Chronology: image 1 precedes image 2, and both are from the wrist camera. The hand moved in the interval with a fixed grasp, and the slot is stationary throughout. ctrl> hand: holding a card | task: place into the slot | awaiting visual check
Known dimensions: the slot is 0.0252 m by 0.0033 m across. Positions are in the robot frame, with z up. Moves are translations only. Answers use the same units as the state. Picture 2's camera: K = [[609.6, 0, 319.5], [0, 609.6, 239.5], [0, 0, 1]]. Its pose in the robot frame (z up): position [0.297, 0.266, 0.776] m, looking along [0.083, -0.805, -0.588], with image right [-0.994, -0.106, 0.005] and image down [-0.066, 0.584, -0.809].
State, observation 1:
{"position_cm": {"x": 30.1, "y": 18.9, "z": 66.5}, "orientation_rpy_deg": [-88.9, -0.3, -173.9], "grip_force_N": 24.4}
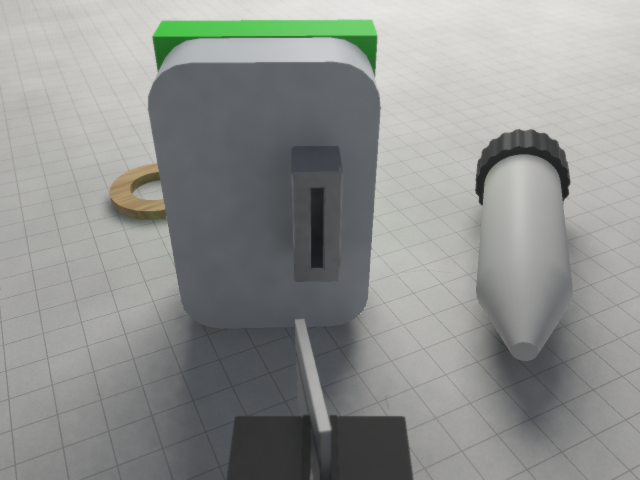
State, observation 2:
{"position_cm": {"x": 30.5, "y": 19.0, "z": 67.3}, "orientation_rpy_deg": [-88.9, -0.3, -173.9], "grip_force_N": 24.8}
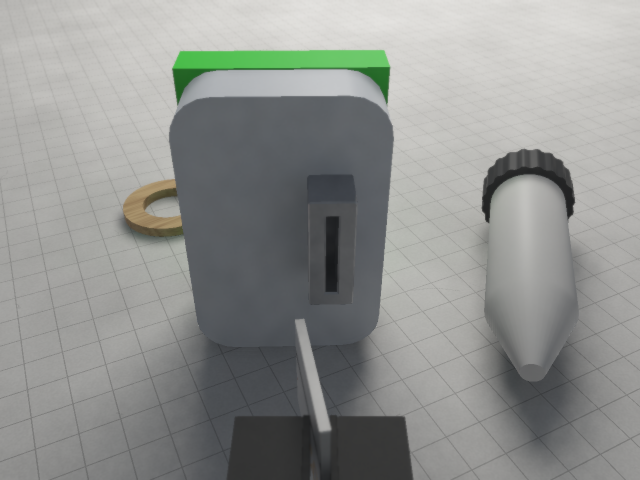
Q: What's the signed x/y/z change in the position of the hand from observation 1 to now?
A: {"x": 0.4, "y": 0.1, "z": 0.8}
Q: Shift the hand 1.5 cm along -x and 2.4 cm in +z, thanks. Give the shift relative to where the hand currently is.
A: {"x": -1.5, "y": 0.0, "z": 2.4}
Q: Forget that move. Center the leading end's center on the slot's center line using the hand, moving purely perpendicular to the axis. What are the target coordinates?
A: {"x": 29.6, "y": 18.9, "z": 67.9}
